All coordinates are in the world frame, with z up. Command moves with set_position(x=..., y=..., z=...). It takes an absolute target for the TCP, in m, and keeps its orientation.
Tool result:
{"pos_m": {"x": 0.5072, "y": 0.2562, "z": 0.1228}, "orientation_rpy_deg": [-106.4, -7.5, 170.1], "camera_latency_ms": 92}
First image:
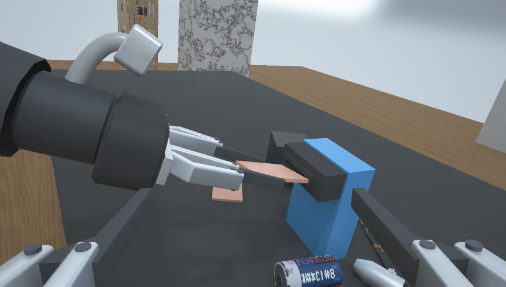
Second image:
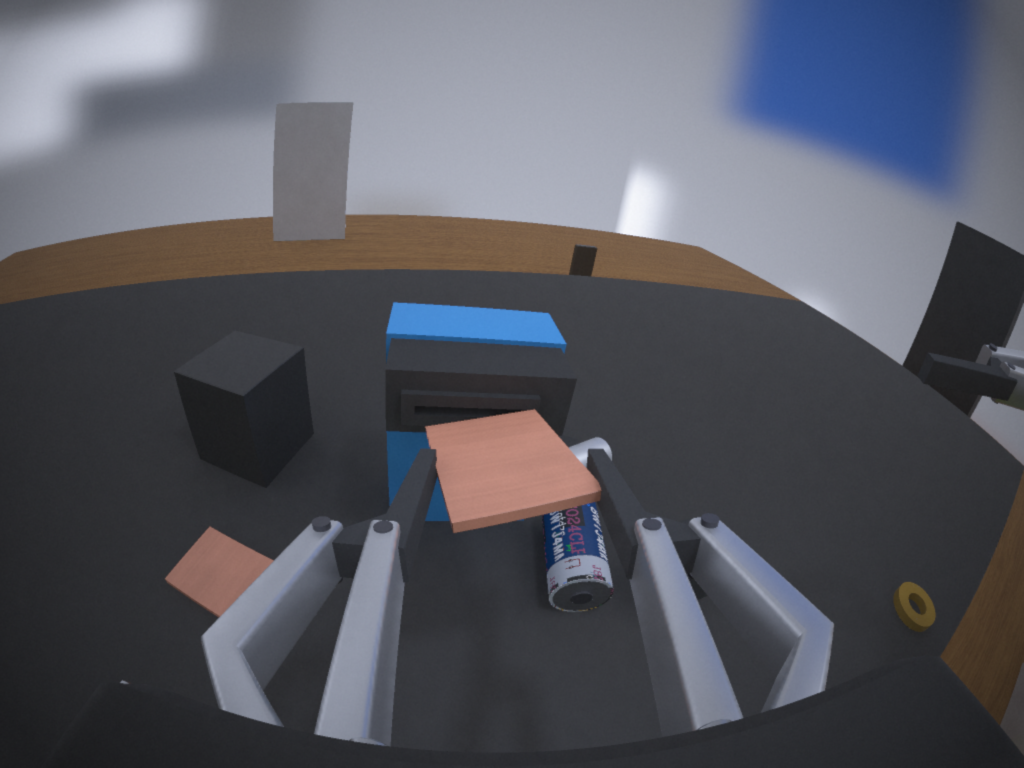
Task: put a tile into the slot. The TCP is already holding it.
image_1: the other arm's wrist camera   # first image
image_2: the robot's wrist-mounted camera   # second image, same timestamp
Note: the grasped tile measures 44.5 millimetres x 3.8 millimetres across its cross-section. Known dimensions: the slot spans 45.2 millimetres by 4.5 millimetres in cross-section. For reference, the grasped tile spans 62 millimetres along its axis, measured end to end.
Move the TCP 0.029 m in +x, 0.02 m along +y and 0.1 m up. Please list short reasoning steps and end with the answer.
Now at {"x": 0.5072, "y": 0.2562, "z": 0.1228}
Move by {"x": 0.0290, "y": 0.0200, "z": 0.1000}
x: 0.5072 + 0.0290 = 0.5362
y: 0.2562 + 0.0200 = 0.2762
z: 0.1228 + 0.1000 = 0.2228
Final answer: set_position(x=0.5362, y=0.2762, z=0.2228)

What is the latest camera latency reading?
92 ms
